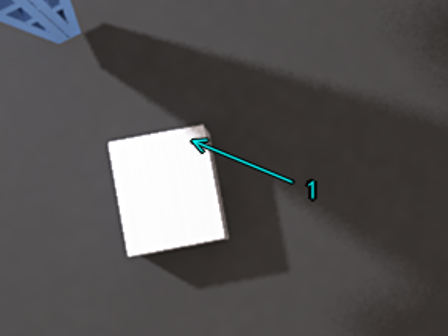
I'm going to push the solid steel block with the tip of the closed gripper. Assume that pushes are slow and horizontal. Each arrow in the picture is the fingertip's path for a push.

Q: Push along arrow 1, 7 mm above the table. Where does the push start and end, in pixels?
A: From (292, 181) to (193, 141)

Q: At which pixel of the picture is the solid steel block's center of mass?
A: (170, 192)

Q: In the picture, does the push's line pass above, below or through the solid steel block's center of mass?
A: Above it

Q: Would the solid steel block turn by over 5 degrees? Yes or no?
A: Yes
